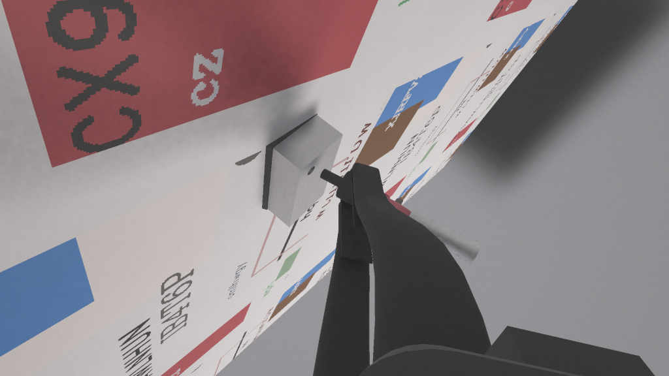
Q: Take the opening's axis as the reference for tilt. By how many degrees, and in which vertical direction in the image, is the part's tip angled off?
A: 10° down

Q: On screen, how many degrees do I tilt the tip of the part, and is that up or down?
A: 10°, up

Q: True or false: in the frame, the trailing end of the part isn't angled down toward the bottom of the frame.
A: True

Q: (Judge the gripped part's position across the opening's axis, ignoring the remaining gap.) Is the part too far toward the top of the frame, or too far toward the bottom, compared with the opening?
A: Too far toward the top

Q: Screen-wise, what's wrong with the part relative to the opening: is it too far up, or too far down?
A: It's too far up on the screen.

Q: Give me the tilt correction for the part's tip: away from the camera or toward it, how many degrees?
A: Toward the camera, 3°
